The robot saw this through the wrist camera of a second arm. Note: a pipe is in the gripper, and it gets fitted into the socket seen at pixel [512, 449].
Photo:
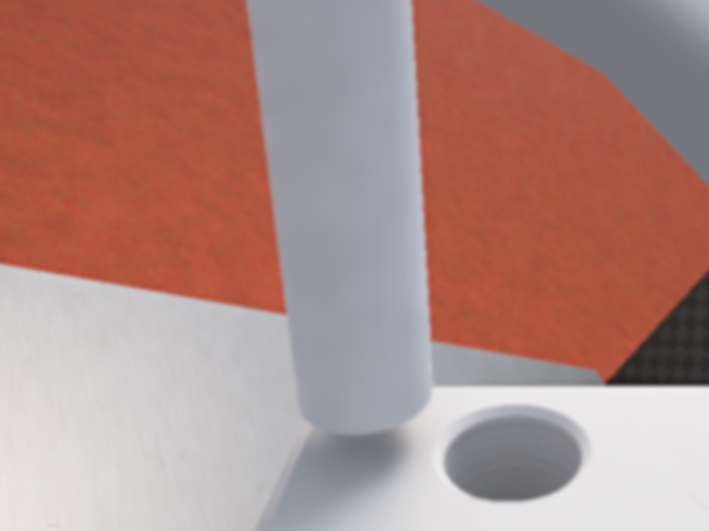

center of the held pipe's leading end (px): [366, 395]
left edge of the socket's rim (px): [442, 456]
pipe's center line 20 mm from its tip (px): [350, 215]
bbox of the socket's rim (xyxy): [442, 409, 581, 495]
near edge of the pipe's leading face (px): [364, 434]
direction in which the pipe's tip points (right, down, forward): [0.00, 0.92, 0.38]
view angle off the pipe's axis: 57°
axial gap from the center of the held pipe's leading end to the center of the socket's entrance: 5 mm
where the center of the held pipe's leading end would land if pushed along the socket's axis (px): [370, 433]
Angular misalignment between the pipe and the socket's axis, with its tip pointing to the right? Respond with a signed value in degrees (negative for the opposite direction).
-1
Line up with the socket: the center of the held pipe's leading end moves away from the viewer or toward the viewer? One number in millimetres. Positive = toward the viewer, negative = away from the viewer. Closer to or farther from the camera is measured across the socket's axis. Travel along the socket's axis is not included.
5
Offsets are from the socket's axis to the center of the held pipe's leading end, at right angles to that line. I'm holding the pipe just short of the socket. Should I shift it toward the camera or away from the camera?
I should shift it toward the camera.
